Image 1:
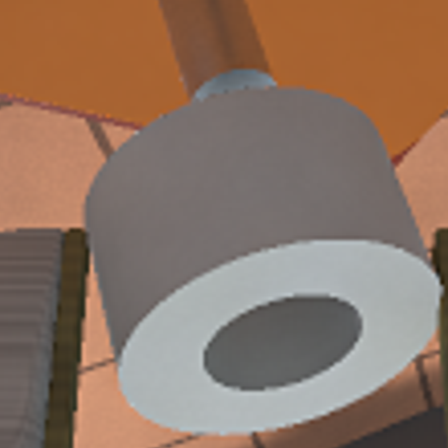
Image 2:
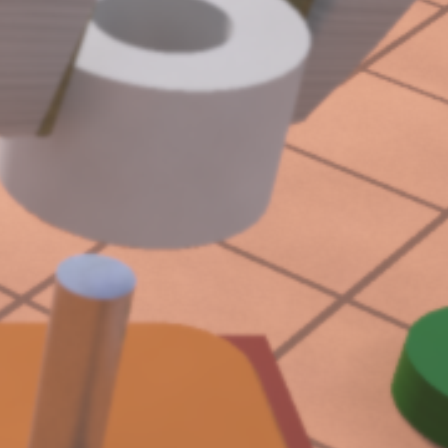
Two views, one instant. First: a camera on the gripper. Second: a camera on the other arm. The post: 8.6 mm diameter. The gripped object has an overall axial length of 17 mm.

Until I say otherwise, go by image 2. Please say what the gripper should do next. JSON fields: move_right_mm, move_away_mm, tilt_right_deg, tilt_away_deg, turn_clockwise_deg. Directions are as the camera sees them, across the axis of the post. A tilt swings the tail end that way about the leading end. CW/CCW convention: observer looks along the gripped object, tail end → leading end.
{"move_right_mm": -1.8, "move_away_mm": -1.9, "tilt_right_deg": 0, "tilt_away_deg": 0, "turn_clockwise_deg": 0}
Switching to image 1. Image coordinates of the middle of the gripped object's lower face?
(235, 192)
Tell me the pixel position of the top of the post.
(234, 100)
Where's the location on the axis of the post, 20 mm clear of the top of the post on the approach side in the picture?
(289, 264)
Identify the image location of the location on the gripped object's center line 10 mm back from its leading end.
(263, 279)
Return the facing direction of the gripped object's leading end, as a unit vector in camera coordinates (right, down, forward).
[-0.25, -0.75, 0.61]
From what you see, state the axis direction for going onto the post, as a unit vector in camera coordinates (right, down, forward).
[-0.25, -0.75, 0.61]
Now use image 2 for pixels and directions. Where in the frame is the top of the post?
(96, 276)
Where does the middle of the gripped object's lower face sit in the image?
(132, 177)
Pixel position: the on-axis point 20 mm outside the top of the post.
(128, 102)
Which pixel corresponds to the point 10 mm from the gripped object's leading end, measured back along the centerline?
(149, 86)
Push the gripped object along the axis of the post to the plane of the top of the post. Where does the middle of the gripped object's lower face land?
(114, 269)
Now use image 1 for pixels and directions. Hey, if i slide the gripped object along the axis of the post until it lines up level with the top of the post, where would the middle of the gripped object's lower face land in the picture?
(208, 104)
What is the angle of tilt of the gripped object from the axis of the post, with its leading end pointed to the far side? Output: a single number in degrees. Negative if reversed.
0
